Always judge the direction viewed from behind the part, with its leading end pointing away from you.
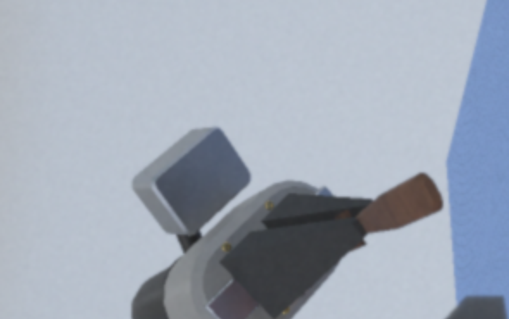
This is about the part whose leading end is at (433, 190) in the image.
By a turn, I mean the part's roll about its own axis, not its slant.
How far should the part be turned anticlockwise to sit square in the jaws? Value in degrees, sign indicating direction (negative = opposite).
-16
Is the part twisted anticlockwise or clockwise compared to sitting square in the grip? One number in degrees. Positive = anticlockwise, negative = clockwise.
+16
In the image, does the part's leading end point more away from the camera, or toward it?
toward
